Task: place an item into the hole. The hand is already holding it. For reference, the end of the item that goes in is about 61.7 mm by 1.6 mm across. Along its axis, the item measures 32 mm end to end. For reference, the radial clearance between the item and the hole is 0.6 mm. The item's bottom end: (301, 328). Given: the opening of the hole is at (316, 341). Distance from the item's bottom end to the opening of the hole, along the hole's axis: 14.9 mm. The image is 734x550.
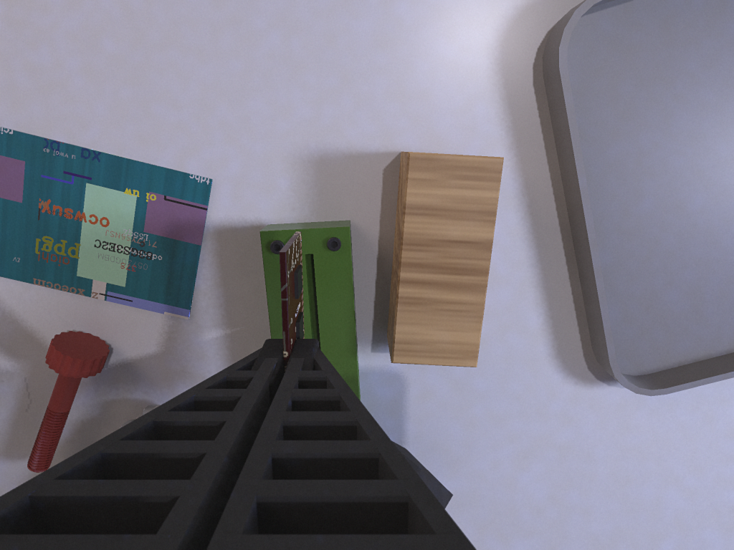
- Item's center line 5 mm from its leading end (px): (299, 334)
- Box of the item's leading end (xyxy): [296, 234, 306, 413]
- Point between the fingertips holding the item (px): (292, 357)
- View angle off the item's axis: 21°
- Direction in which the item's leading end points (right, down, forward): [0.00, -0.24, 0.97]
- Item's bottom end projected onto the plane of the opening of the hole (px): (306, 312)
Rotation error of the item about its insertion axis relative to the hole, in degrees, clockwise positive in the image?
+3
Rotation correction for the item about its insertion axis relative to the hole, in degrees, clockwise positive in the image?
-3
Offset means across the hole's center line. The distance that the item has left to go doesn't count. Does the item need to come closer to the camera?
No.
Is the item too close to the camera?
Yes.
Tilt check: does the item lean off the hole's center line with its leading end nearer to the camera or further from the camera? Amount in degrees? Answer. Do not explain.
Further, 1°
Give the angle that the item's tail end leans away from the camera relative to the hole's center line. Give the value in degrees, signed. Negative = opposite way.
-1
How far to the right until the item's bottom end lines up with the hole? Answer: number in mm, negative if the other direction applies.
6
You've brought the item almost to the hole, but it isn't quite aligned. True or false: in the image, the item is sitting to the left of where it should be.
True
